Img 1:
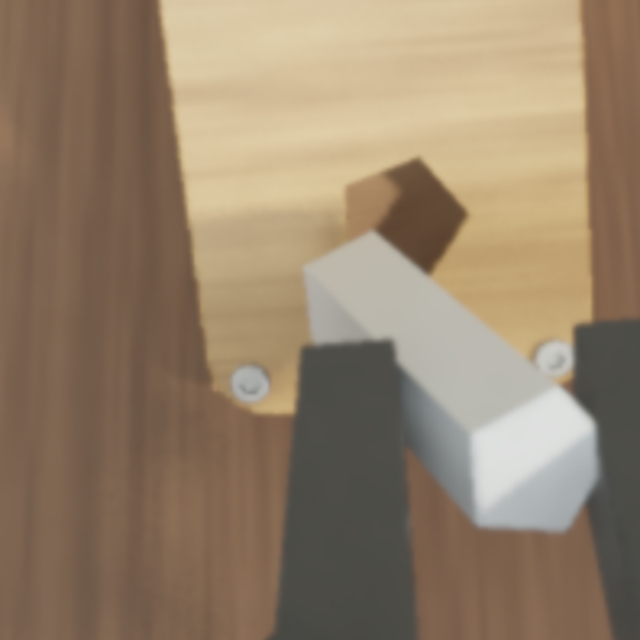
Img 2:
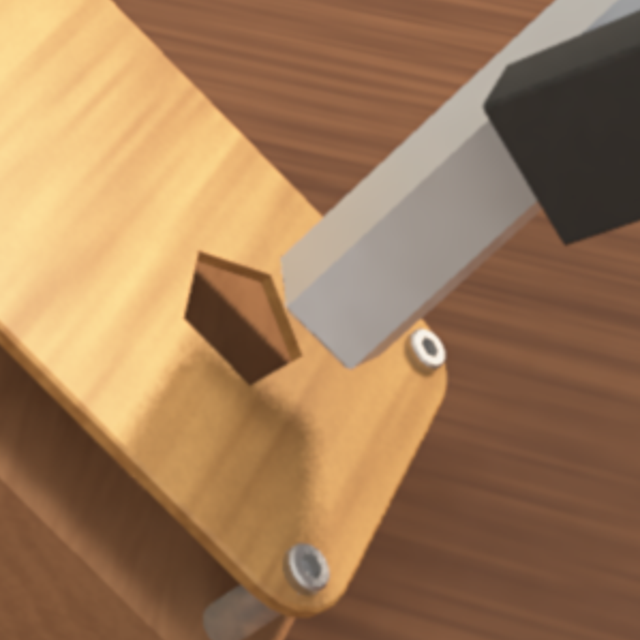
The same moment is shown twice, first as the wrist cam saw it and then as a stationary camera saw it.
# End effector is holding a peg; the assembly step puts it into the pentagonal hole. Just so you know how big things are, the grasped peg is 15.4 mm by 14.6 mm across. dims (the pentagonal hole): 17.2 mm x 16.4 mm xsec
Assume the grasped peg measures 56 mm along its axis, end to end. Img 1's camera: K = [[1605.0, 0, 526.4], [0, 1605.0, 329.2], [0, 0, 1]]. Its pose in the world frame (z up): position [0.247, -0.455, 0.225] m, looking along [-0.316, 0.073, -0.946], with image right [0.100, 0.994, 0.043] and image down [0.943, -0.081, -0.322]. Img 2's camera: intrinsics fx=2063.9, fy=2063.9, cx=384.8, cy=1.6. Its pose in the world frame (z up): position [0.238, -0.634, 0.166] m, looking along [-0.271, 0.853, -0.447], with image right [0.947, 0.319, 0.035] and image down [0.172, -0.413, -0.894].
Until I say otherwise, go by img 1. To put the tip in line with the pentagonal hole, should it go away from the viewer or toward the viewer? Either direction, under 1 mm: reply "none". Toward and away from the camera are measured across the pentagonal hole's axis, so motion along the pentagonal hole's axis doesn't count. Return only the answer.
Toward
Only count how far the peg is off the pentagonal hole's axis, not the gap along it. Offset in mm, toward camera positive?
-4.7 mm
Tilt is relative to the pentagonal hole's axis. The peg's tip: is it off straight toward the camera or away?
Away, by 2°.
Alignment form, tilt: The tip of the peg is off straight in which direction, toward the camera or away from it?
The tip is off straight by 2° away from the camera.
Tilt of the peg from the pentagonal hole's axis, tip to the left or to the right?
Left
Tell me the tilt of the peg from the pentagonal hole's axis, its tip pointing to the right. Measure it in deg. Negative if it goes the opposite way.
-18
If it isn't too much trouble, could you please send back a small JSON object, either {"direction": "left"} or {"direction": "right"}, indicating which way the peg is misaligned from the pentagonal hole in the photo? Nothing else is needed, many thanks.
{"direction": "left"}
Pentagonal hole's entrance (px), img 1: [402, 220]
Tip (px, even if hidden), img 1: [357, 292]
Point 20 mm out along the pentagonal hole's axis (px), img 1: [407, 273]
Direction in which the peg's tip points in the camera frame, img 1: [-0.40, -0.32, 0.86]
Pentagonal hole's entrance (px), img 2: [241, 316]
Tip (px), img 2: [324, 318]
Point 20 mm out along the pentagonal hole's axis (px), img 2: [354, 227]
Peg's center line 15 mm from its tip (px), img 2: [422, 228]
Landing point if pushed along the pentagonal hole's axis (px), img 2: [248, 375]
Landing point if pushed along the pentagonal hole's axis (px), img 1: [357, 256]
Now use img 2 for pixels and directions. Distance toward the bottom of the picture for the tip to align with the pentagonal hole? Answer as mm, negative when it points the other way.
-5.7
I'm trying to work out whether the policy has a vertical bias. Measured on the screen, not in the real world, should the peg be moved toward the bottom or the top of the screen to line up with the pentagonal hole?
Top
